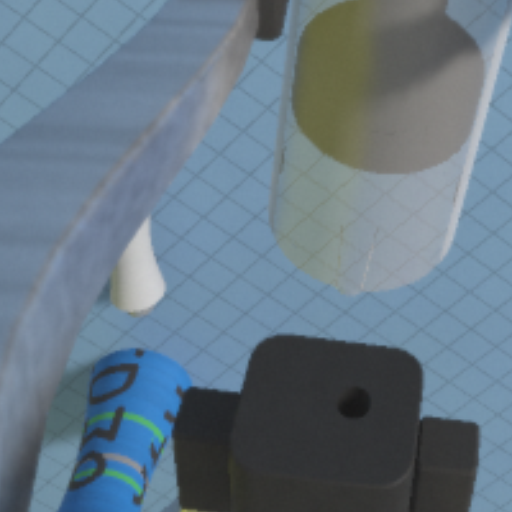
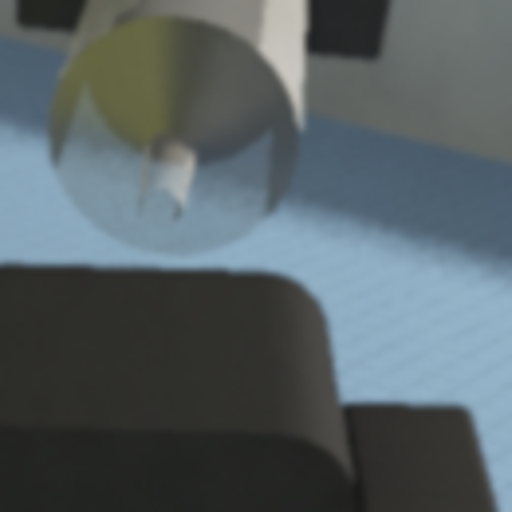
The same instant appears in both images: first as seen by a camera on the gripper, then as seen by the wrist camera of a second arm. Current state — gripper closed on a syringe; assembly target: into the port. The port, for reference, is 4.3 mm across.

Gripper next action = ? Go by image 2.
Swing the syringe's back end 5 degrees left, pivoting on its tip. Move the syringe 1 mm right and 1 mm to the far side. Then push it straight in.
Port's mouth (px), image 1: [353, 402]
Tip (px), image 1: [349, 284]
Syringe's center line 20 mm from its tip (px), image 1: [372, 161]
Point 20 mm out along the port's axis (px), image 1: [360, 306]
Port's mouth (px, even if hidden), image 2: [179, 418]
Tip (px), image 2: [159, 208]
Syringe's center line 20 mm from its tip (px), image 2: [180, 104]
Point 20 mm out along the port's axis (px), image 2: [177, 263]
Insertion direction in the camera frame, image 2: [0.01, 0.58, -0.81]
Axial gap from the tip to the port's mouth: 26 mm
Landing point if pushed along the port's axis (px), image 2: [158, 397]
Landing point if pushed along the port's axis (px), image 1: [341, 412]
